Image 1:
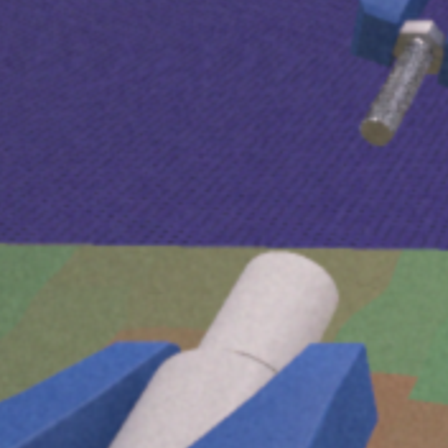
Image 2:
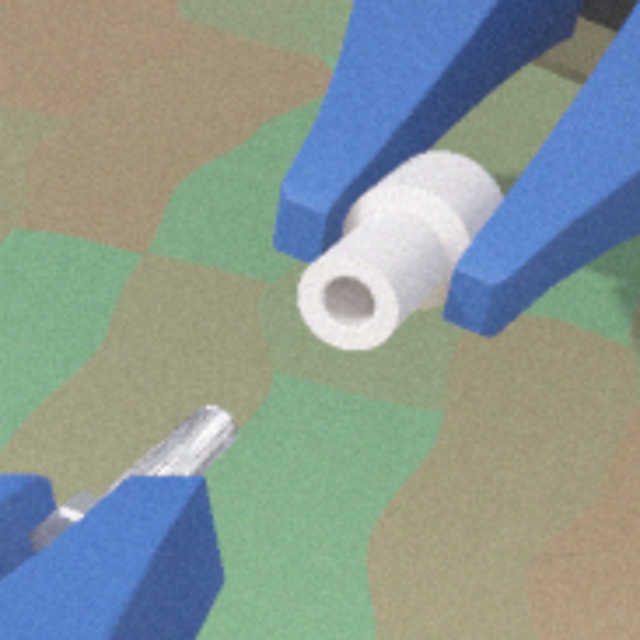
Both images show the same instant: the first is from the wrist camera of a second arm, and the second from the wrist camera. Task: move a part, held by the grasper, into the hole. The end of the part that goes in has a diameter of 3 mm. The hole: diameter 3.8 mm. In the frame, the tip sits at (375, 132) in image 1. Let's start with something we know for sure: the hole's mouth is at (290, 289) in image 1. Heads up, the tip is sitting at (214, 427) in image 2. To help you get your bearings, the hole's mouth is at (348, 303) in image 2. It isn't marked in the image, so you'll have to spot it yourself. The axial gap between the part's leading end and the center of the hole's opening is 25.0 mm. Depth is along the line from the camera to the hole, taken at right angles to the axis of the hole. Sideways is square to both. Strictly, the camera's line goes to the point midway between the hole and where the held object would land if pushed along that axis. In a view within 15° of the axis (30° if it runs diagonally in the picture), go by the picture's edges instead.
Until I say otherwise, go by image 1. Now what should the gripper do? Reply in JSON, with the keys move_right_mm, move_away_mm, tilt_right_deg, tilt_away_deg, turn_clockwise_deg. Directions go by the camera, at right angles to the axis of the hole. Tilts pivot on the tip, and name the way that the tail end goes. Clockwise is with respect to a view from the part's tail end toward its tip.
{"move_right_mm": 0.0, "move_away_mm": 0.0, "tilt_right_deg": 0, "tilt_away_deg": 0, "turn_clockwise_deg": 0}
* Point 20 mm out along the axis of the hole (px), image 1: (361, 160)
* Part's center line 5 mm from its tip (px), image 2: (181, 458)
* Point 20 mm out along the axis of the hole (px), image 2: (244, 399)
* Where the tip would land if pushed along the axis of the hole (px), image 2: (348, 303)
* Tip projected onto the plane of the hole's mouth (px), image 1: (290, 289)
